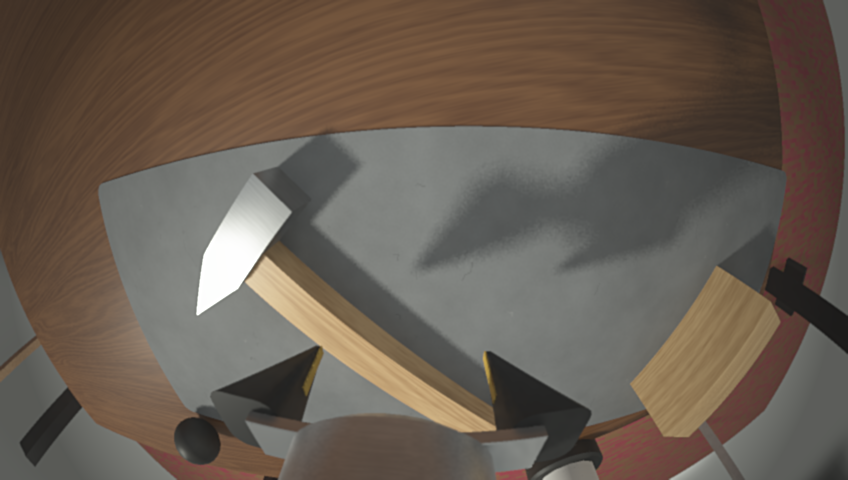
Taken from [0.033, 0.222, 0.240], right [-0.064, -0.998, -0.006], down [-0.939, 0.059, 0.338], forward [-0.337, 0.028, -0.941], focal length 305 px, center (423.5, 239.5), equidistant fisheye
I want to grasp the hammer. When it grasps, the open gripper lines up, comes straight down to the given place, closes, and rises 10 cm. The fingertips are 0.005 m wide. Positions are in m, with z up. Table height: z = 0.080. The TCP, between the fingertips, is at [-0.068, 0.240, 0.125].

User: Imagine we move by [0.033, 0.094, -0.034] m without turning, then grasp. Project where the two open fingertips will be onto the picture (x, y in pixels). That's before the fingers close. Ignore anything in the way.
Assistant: [204, 268] and [309, 275]

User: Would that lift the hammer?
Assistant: No
